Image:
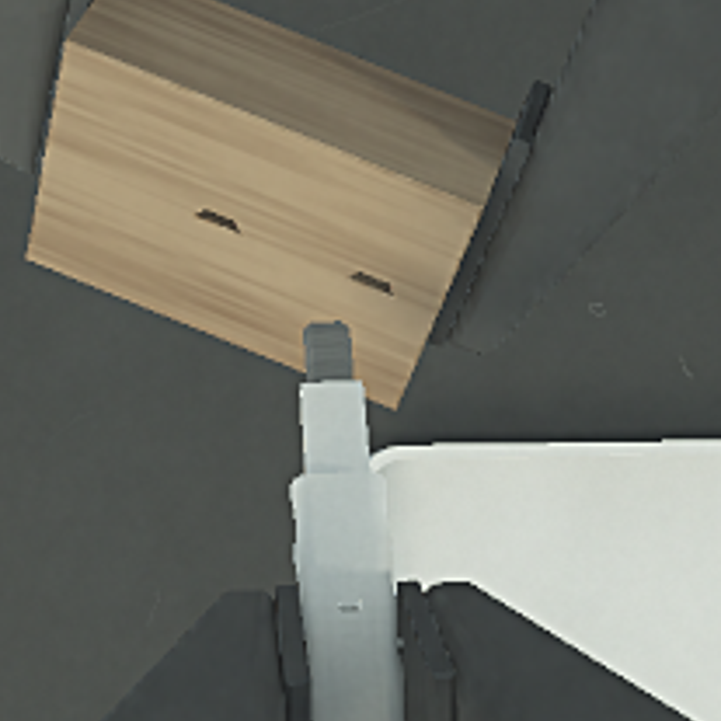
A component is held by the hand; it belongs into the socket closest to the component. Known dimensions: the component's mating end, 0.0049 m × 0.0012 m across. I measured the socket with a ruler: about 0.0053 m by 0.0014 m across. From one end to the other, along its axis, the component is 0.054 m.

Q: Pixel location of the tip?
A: (326, 325)
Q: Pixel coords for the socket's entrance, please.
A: (372, 283)
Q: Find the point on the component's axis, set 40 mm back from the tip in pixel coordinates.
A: (351, 662)
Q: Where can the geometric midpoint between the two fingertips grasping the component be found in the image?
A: (348, 650)
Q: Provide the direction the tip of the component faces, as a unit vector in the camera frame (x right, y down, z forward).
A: [-0.03, -0.83, 0.56]
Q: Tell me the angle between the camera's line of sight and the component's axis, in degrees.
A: 50°
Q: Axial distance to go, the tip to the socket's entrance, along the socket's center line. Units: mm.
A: 8.6 mm
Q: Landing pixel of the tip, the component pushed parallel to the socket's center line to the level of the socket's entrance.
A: (349, 274)
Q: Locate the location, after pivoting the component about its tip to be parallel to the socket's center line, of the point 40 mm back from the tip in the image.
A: (199, 606)
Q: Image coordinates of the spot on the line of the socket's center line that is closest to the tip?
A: (350, 334)
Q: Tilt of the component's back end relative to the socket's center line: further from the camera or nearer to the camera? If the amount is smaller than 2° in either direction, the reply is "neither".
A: further
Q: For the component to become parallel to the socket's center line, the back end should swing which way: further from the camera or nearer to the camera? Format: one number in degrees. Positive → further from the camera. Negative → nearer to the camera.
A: -4
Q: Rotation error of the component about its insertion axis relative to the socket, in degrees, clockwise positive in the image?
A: -13
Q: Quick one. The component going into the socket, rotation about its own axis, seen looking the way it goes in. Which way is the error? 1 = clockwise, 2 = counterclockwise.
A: 2
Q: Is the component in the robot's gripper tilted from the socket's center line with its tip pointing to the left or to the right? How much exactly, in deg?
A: left, 22°
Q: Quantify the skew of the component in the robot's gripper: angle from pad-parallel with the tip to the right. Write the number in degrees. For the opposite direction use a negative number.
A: 0
